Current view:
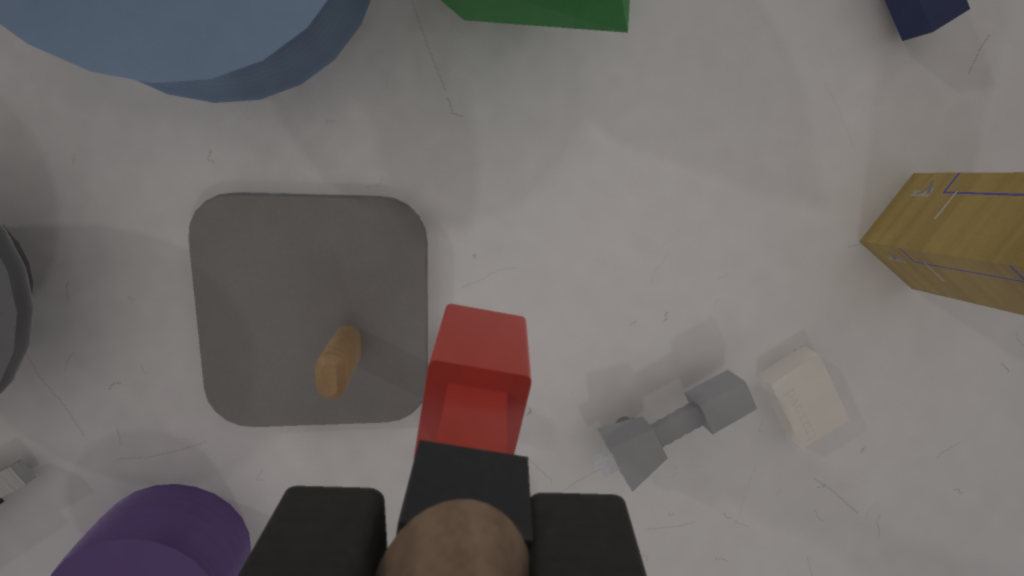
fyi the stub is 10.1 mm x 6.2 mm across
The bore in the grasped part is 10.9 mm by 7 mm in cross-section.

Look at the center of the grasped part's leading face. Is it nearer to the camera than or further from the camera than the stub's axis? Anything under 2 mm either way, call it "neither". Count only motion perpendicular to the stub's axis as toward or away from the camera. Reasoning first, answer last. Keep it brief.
Leading end at [478, 354], stub at [329, 379]
Gap along the axis ≈ 7.6 mm
Pushed straight on, it lands at [475, 342]
Its miss has a component of 60.4 px nearer to the camera
Scale that way ≈ 4.51 px/mm
Offset = 60.4 / 4.51 = 13.4 mm
So: Nearer

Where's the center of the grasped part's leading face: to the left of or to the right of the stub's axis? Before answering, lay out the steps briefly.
Leading end at [478, 354], stub at [329, 379]
Gap along the axis ≈ 7.6 mm
Pushed straight on, it lands at [475, 342]
Its miss has a component of 136.9 px to the right
Scale that way ≈ 4.82 px/mm
Offset = 136.9 / 4.82 = 28.4 mm
So: Right

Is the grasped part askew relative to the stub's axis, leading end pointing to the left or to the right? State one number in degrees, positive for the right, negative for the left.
5

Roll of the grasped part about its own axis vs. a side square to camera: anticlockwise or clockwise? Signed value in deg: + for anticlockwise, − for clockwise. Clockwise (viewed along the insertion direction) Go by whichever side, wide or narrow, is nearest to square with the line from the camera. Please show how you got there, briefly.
Across its leading end, its midline runs from [438, 347] to [517, 361]
Square to the camera, that would run from [438, 350] to [518, 358]
So it's rolled about 4° clockwise
So: -4

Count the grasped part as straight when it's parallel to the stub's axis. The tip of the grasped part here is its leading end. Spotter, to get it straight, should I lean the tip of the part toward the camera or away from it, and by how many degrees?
Away from the camera, 10°

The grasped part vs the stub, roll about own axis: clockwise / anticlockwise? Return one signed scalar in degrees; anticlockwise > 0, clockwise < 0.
-9

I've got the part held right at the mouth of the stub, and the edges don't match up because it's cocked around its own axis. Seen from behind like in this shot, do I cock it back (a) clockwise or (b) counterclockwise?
b

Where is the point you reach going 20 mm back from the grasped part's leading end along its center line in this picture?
[471, 412]

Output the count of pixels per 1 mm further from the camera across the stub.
4.5

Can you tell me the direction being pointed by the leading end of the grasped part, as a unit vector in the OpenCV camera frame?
[-0.01, -0.35, 0.94]

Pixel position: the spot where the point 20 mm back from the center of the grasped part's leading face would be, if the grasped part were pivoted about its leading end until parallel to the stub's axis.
[487, 396]

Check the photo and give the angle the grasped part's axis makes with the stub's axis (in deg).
11°
